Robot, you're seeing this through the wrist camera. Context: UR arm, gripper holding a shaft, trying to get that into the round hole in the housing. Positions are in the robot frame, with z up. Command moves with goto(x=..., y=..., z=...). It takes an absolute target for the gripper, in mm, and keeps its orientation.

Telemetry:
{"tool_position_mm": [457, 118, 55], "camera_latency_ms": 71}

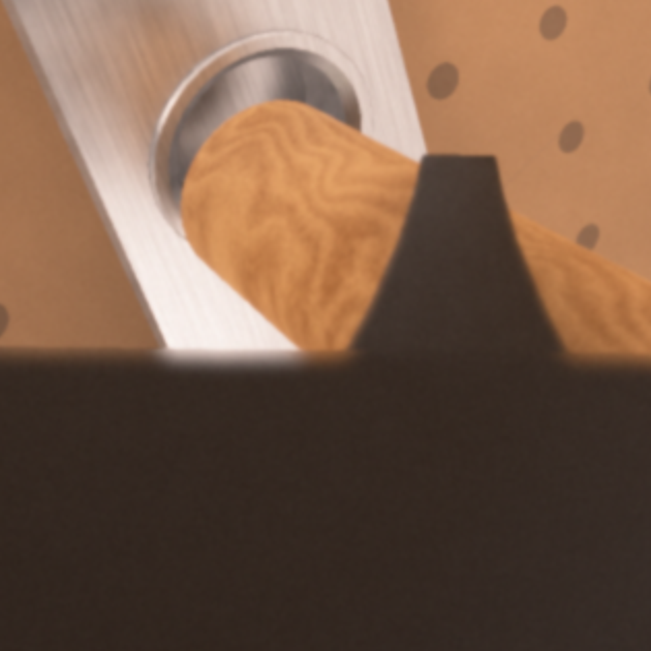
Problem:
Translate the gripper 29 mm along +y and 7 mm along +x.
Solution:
goto(x=464, y=147, z=55)
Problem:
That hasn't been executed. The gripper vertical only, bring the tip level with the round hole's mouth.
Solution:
goto(x=457, y=118, z=51)
